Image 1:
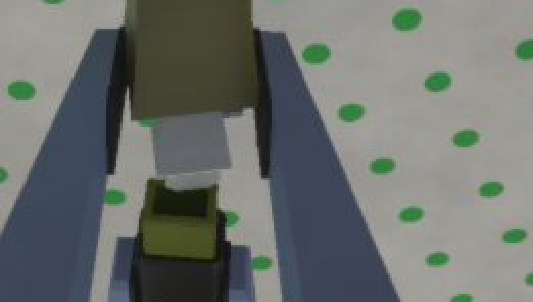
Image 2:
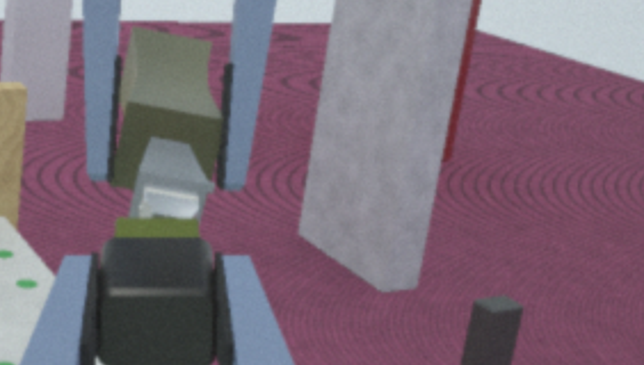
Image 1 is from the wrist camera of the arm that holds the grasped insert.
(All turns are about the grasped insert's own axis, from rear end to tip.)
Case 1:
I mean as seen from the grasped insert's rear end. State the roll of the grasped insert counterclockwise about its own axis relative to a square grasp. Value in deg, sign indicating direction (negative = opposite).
+8

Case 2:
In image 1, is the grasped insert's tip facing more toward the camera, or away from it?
Away

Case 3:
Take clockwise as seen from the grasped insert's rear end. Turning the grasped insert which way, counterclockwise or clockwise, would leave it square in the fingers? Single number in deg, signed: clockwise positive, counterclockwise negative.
+8
